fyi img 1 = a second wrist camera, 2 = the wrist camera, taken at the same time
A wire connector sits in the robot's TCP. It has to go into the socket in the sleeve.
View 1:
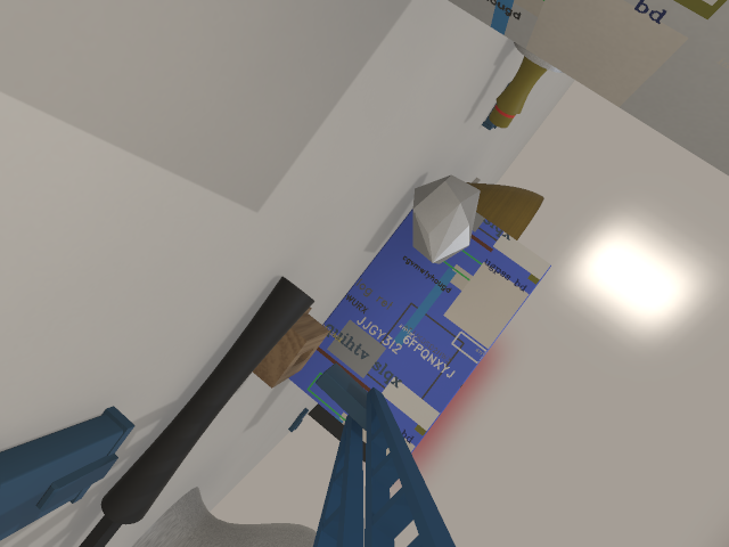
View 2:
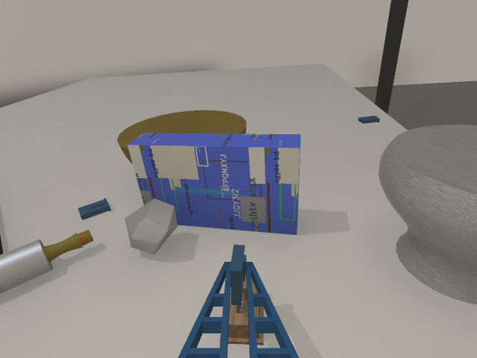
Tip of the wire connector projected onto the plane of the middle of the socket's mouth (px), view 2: (238, 304)
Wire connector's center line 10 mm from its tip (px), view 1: (348, 393)

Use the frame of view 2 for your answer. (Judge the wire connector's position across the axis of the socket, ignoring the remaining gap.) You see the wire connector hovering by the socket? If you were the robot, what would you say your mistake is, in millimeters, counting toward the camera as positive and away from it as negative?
+2.3 mm

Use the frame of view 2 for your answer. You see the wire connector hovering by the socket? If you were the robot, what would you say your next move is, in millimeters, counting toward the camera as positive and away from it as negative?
-2.3 mm
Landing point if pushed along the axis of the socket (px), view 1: (304, 354)
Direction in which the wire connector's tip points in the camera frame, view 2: [0.00, 0.88, 0.48]
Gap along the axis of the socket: 9.1 mm
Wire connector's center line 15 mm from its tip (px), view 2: (237, 271)
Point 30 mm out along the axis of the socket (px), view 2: (238, 258)
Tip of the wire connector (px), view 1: (325, 372)
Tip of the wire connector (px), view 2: (237, 292)

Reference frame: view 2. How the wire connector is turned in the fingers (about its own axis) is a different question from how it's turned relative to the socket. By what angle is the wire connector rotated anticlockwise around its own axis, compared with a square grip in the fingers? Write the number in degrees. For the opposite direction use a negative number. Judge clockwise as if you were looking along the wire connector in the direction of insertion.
-6
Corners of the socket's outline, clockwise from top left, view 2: (238, 288), (248, 288), (246, 313), (236, 313)
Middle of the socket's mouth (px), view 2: (242, 300)
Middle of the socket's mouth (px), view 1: (303, 357)

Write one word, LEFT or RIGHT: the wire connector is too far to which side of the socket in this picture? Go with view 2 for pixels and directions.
LEFT

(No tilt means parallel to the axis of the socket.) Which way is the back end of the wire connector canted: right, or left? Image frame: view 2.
It's canted right.

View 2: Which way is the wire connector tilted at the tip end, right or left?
Left

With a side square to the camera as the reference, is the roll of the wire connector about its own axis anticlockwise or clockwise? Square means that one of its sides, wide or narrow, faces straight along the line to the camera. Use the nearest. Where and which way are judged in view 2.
Clockwise

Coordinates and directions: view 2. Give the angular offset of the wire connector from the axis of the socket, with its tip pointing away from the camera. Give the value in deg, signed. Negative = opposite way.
0

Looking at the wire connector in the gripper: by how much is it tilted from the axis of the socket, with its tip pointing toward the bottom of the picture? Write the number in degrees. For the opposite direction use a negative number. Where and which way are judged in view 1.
-4

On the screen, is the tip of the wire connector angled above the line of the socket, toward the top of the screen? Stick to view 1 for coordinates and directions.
Yes
